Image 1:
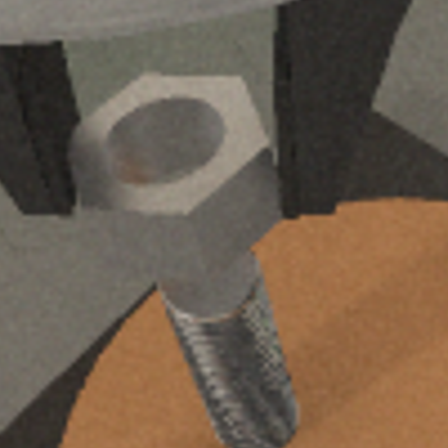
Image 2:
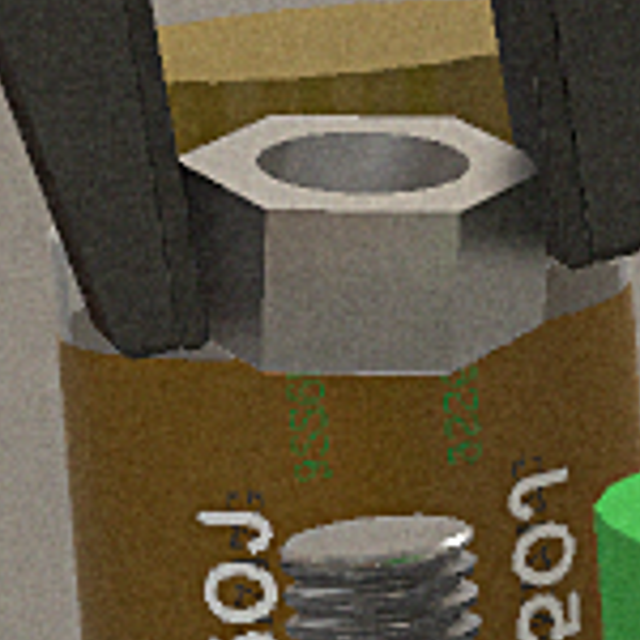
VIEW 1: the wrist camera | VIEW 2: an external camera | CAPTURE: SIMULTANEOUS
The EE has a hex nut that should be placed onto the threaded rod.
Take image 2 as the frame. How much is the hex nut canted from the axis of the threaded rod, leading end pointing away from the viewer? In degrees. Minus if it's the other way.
9
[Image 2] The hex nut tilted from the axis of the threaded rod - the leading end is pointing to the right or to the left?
left
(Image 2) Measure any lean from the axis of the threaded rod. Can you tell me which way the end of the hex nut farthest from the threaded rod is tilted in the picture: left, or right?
Right
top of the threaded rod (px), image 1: (208, 275)
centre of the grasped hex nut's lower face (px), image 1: (187, 210)
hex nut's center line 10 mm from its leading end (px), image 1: (163, 141)
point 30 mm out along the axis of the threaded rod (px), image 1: (154, 109)
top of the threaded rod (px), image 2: (376, 535)
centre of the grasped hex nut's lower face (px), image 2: (358, 323)
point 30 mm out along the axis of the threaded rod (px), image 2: (338, 46)
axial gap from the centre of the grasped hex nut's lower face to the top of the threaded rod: 13.0 mm
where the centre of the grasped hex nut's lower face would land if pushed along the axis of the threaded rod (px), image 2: (374, 535)
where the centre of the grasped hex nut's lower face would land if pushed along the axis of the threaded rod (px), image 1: (209, 275)
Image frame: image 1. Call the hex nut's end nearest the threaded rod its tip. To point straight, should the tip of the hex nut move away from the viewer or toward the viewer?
away
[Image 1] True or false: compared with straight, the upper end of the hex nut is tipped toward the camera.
False
